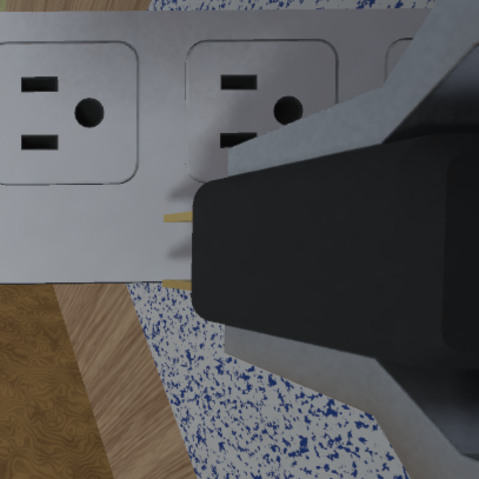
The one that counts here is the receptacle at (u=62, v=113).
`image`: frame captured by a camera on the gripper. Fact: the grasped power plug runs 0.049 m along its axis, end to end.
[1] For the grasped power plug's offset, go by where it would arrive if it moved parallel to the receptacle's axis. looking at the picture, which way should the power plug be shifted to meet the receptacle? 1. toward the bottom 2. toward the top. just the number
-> 2
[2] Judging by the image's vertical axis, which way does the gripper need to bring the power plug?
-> Up
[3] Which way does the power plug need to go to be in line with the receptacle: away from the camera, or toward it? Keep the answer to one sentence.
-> It needs to go toward the camera.
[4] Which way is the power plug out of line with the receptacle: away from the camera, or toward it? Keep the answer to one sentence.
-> It is out of line away from the camera.
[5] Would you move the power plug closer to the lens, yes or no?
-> Yes
